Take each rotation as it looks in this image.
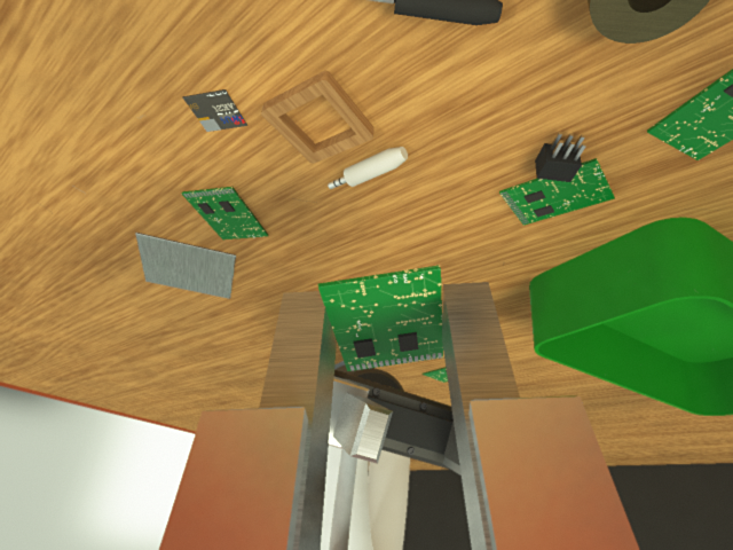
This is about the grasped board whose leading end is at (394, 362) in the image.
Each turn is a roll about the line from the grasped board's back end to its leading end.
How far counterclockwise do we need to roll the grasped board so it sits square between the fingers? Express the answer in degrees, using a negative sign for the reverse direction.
-5
